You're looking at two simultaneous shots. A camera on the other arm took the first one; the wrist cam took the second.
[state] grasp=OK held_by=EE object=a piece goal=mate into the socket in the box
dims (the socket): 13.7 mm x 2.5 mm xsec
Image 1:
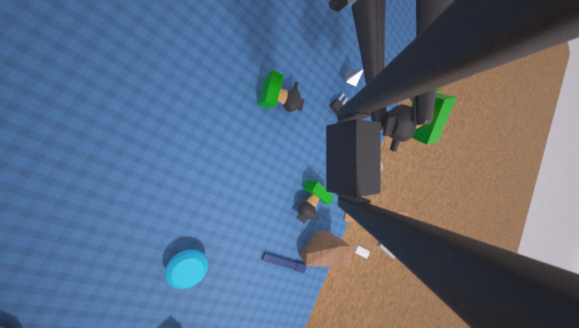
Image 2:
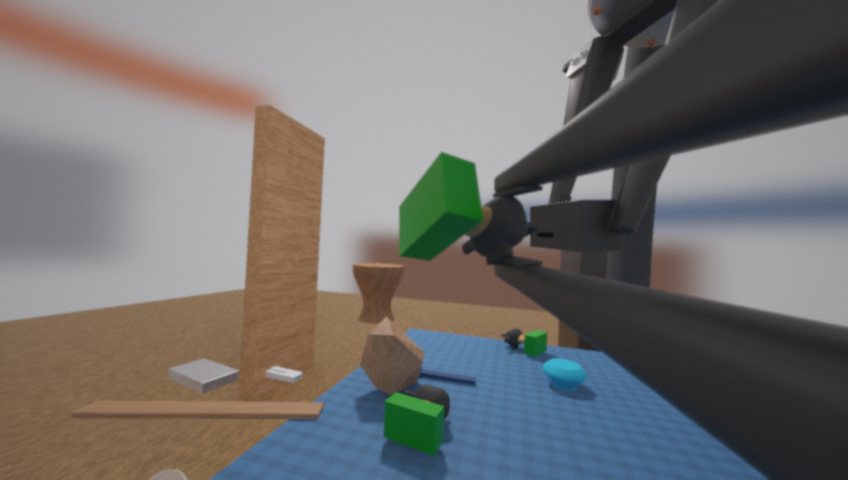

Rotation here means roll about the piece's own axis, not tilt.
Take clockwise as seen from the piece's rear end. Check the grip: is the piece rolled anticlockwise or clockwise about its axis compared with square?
Anticlockwise
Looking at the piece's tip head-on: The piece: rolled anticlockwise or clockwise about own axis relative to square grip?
Clockwise
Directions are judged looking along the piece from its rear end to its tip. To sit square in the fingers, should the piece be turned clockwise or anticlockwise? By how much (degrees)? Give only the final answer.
26° clockwise
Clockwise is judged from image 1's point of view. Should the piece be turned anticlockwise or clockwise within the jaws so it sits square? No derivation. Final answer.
Anticlockwise
